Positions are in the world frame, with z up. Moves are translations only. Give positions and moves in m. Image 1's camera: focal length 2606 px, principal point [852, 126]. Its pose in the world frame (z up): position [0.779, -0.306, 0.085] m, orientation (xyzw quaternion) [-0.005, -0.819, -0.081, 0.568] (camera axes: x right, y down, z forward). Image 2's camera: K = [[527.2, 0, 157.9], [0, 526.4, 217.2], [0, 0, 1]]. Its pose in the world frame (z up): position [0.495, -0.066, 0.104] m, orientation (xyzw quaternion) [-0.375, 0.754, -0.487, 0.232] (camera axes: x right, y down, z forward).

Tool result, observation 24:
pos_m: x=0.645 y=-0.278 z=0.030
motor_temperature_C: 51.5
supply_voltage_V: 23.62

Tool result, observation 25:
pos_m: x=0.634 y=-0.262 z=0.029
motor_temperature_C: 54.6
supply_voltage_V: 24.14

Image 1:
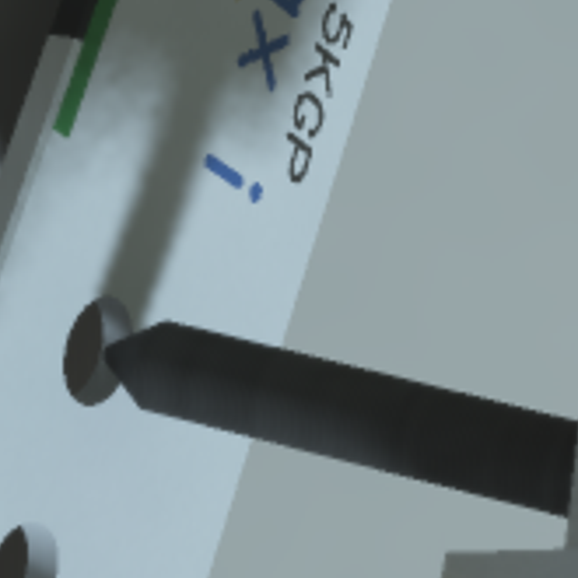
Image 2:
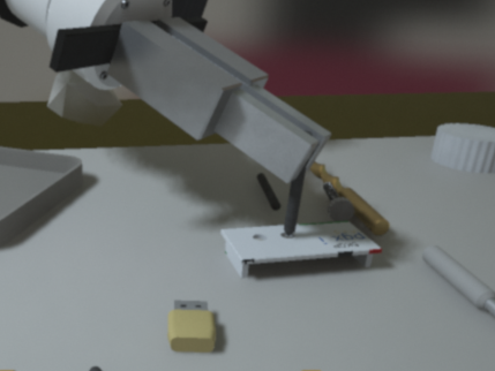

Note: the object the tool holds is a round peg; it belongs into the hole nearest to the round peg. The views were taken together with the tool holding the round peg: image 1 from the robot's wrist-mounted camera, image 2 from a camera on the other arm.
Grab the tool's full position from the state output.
x=0.634 y=-0.262 z=0.029
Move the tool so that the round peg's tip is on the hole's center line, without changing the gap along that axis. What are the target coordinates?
x=0.635 y=-0.262 z=0.029
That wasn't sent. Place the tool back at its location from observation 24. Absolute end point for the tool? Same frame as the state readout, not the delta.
x=0.645 y=-0.278 z=0.030
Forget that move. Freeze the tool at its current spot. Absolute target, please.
x=0.634 y=-0.262 z=0.029
